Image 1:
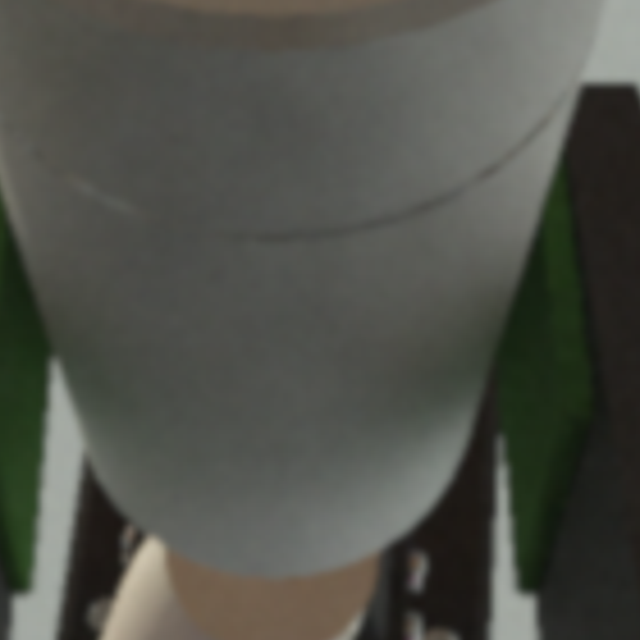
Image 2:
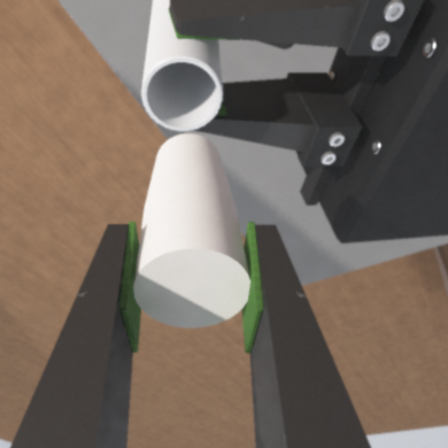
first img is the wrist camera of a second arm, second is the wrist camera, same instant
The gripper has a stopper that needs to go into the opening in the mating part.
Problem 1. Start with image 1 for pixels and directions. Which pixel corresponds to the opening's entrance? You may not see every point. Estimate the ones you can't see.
(274, 384)
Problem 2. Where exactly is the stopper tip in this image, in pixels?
(272, 549)
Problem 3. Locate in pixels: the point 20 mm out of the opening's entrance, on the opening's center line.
(274, 485)
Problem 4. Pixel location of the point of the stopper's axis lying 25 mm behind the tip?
(229, 626)
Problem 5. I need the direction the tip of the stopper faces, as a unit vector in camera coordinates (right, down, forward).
[0.15, -0.41, -0.90]
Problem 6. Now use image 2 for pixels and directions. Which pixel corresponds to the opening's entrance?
(182, 97)
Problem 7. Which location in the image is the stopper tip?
(188, 163)
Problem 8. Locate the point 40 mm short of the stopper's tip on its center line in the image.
(192, 278)
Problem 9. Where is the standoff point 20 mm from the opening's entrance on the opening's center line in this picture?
(181, 140)
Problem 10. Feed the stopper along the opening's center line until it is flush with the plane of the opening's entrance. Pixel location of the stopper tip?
(189, 97)
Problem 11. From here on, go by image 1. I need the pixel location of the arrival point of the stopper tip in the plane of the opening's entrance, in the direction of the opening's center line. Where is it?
(271, 417)
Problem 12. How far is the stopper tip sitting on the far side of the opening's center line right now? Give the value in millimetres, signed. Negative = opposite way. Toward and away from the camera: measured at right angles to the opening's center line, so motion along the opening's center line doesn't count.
-2
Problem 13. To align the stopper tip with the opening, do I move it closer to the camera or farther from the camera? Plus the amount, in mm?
farther, 2 mm
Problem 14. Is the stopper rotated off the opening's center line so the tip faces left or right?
right
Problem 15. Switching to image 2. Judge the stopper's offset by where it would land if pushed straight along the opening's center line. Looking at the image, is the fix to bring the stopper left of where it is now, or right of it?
The fix is to bring it left.
